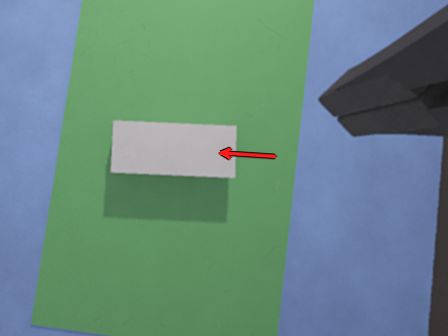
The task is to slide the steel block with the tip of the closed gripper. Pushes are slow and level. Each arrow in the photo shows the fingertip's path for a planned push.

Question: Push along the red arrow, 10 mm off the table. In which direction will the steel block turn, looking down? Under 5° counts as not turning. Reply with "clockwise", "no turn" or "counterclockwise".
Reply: no turn
